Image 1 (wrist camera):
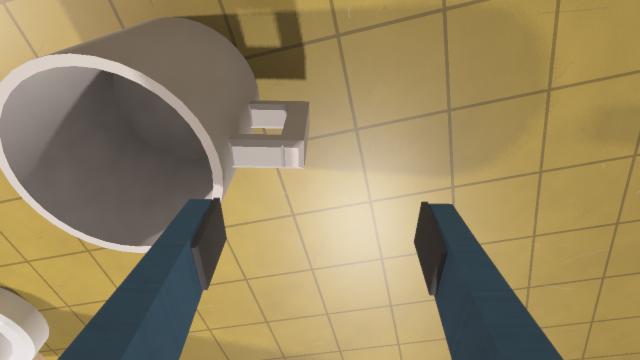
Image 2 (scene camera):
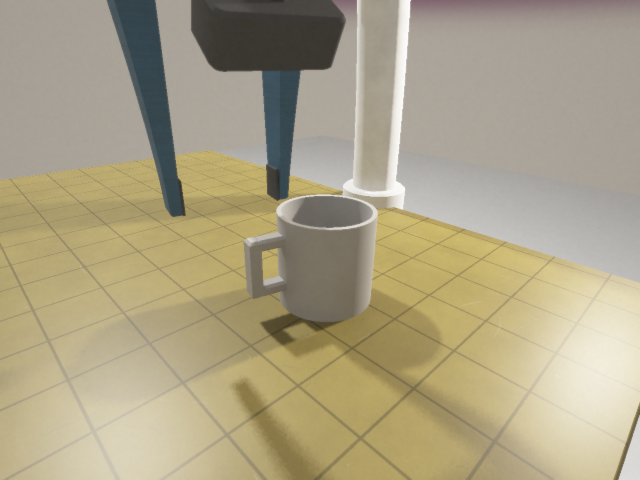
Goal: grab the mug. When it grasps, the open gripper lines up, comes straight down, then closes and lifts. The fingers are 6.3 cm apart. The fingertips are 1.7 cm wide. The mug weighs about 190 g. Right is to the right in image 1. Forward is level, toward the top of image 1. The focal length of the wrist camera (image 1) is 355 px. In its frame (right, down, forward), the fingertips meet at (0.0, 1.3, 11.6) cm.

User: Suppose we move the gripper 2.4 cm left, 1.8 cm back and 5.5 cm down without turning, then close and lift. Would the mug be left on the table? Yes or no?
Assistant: Yes

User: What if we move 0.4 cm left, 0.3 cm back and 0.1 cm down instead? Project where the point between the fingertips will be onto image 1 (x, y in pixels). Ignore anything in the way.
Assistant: (309, 225)
